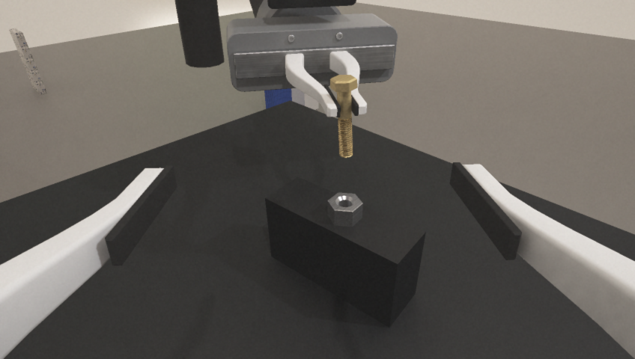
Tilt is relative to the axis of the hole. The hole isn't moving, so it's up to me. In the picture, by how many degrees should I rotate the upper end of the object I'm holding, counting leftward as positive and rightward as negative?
-3°
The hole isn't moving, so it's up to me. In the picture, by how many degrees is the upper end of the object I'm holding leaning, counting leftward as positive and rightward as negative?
3°
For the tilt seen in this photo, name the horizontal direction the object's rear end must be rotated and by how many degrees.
Right, 3°
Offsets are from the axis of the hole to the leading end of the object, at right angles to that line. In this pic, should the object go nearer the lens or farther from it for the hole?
Nearer
